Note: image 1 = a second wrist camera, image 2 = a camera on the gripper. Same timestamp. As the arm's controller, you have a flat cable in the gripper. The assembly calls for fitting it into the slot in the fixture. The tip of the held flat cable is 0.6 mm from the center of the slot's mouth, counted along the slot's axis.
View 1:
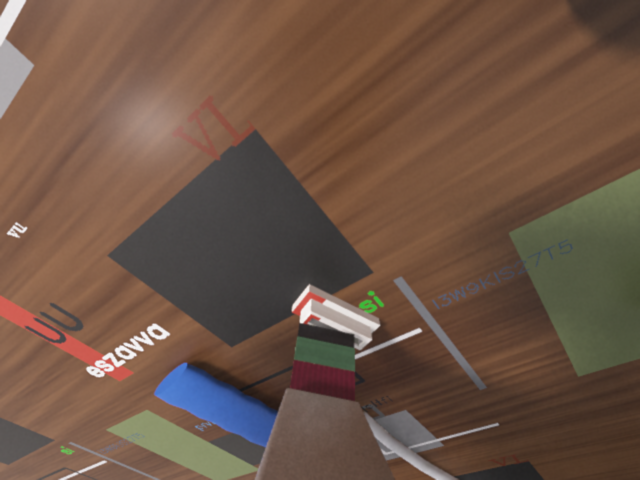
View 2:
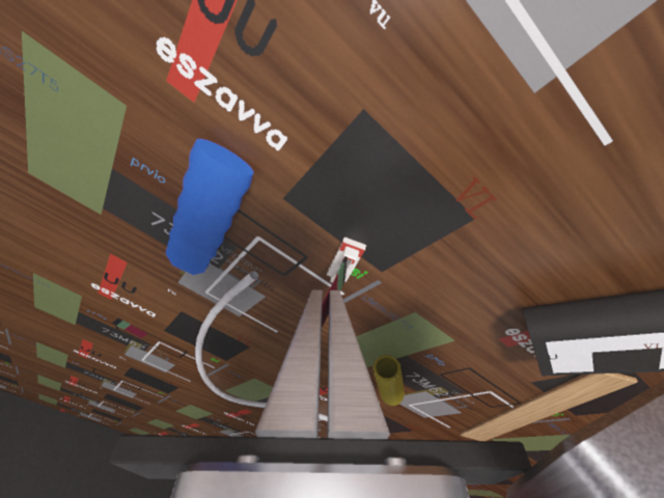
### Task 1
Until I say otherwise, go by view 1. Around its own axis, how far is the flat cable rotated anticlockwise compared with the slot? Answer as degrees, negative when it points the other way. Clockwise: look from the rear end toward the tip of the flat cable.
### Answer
16.1
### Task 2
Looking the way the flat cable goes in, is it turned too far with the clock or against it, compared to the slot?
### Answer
Against it
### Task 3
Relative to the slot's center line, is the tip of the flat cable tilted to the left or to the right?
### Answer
Right
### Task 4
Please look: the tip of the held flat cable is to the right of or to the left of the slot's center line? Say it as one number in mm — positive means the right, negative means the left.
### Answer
-2.6
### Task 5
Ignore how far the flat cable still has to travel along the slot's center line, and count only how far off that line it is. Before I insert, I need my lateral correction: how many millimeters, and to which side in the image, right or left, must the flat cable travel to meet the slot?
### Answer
2.6 mm, right
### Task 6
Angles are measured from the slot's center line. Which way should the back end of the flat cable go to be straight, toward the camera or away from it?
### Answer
Toward the camera, by 10.8°.
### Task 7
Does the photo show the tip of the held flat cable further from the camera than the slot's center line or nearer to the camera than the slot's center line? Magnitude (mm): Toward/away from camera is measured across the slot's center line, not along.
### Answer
Nearer, 2.0 mm
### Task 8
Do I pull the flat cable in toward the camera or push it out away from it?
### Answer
Push it out away from the camera, 2.0 mm.
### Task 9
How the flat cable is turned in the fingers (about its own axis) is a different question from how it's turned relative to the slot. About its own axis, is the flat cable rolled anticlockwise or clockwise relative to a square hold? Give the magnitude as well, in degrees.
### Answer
Anticlockwise, 0.2°
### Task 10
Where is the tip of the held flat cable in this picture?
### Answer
(327, 329)
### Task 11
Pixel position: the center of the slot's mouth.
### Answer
(336, 332)
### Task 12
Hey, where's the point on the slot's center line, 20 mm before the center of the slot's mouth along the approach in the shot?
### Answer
(337, 406)
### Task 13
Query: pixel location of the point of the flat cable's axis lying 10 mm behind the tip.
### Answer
(324, 365)
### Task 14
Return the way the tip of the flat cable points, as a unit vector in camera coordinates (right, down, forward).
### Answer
[0.08, -0.69, 0.72]
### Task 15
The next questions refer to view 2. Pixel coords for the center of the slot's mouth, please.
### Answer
(342, 271)
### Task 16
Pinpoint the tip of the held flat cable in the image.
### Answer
(345, 268)
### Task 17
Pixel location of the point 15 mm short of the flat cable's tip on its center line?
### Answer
(332, 295)
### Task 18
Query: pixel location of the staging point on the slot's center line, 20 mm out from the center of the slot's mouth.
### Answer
(334, 310)
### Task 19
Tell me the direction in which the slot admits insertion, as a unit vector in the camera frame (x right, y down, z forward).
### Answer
[0.20, -0.70, 0.68]
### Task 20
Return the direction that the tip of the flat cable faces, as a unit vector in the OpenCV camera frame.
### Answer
[0.38, -0.67, 0.64]
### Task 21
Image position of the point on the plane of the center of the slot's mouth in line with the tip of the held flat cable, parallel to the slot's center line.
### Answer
(345, 267)
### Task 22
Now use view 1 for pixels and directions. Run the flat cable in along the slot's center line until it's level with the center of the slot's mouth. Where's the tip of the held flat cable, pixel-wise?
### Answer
(327, 327)
